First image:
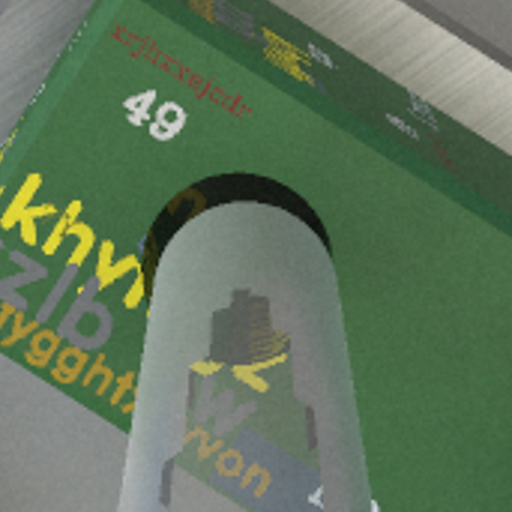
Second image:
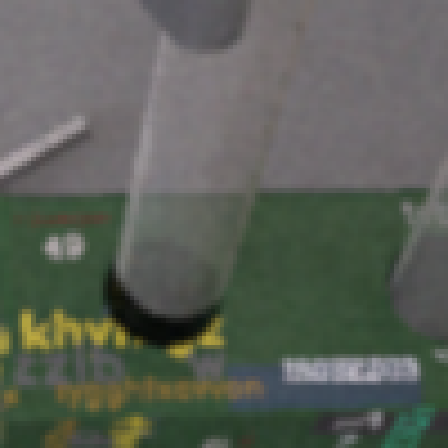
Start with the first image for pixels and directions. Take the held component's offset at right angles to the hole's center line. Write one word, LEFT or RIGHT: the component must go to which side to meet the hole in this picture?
LEFT
